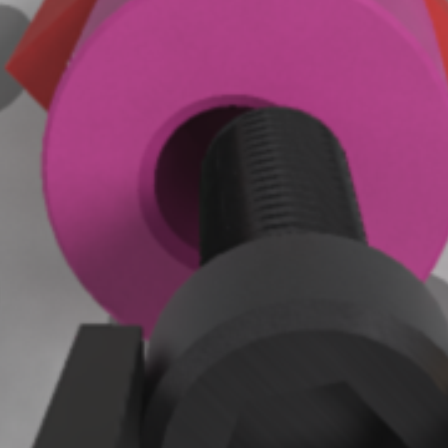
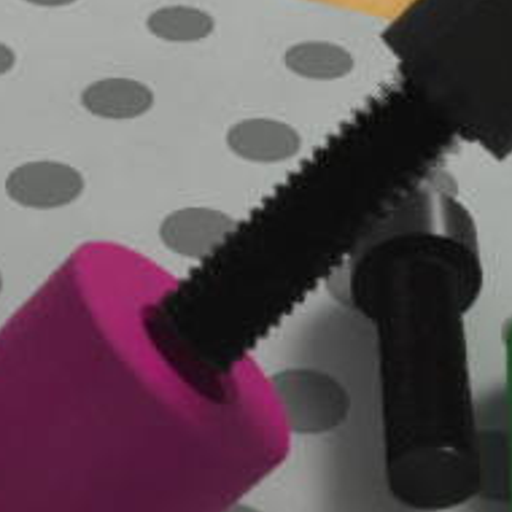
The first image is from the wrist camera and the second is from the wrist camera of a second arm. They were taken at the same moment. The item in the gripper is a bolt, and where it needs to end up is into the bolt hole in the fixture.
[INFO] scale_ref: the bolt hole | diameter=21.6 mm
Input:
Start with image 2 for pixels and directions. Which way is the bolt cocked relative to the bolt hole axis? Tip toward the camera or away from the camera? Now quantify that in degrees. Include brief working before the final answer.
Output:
If it were straight, the bolt would be seen about 71° from end-on
It's seen about 75° from end-on
Its back end leans 75 - 71 = 4° away from the camera, so its tip points toward the camera
Answer: 4° toward
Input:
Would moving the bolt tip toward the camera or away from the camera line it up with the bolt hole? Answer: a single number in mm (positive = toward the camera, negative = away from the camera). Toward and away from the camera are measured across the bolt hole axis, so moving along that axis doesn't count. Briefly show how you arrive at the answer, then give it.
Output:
Image 2: tip at (191, 337), bolt hole at (190, 354)
Image 1: tip at (274, 176), bolt hole at (233, 188)
Let g be the gap along the axis, d the offset away from image 2's camera, and s the offset downward in image 2
s ≈ -2.3 mm
In image 2 it looks 2.4 mm out along the axis: 0.94 g + 0.33 d = 2.4
In image 1 it looks 5.1 mm across the axis (right is positive): 1.0 d + 0.07 s = 5.1
Solving: g = 0.7 mm, d = 5.3 mm
Answer: 5.3
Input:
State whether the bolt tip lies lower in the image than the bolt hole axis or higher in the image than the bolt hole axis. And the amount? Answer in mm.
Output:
2.3 mm higher
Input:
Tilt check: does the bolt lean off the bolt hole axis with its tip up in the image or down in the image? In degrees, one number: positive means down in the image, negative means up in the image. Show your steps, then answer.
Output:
Tip at (191, 337)
50 mm back along its center line: (386, 150)
If it were straight, that would be at (385, 152)
The difference has a component of 1.5 px up in the image
At about 5.62 px/mm, that's 1.5 / 5.62 = 0.3 mm
Its back end leans asin(0.3 / 50) = 0° that way
Answer: 0
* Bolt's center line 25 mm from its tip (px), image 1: (283, 244)
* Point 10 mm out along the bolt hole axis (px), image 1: (230, 215)
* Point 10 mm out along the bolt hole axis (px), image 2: (228, 319)
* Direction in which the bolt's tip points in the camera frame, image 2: [-0.68, 0.65, 0.32]
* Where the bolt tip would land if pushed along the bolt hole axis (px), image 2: (189, 339)
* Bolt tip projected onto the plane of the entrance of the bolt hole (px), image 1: (274, 174)
